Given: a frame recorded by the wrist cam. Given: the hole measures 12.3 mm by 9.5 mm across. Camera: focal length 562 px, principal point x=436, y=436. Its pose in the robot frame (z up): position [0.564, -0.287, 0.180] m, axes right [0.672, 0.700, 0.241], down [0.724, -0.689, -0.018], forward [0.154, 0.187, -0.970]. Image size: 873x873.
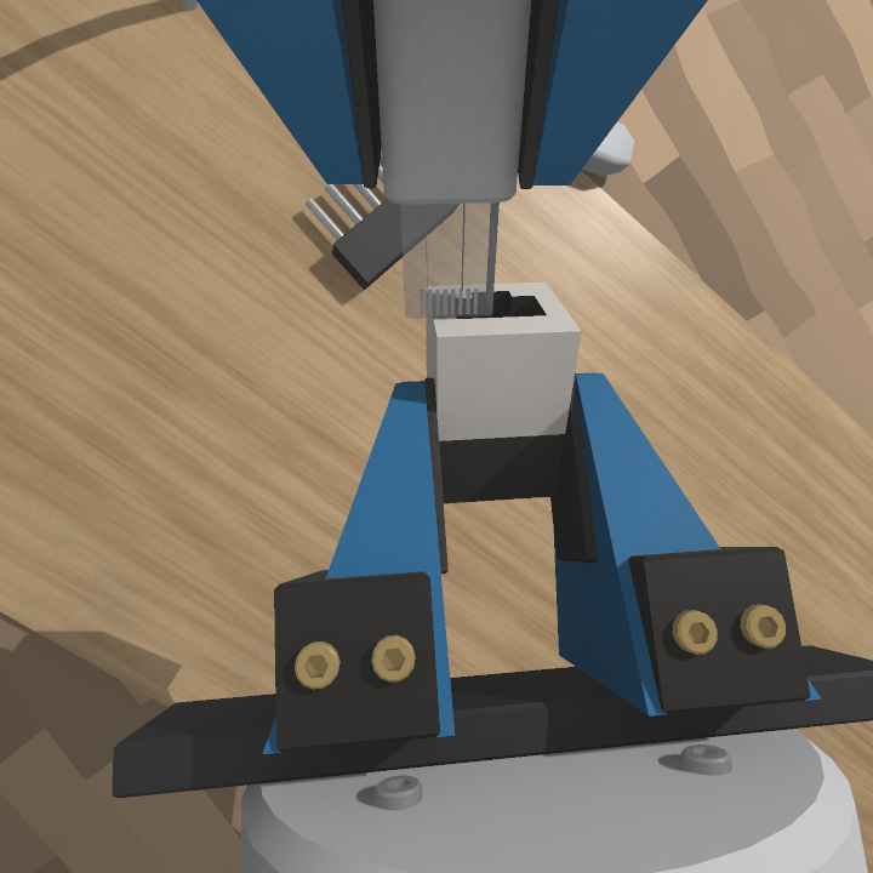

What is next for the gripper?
Move the gripped workpiece 7 mm right and 1 mm to the far side. Then push it straight in.

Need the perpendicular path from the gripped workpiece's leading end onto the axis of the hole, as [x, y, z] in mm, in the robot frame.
[4.4, 5.5, 0.9]

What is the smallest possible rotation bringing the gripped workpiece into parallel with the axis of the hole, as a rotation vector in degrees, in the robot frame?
[-1, -1, -1]

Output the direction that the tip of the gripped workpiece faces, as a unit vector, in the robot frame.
[0.67, -0.44, -0.59]
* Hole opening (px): x=497, y=306
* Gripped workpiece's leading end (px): x=446, y=307
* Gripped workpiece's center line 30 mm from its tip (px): x=449, y=41
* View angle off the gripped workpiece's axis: 66°
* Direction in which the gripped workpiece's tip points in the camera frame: [0.00, 0.80, 0.60]

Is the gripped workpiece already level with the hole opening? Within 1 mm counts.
Yes
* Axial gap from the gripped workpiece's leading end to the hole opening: 0 mm
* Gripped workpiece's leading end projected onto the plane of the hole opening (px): x=446, y=309
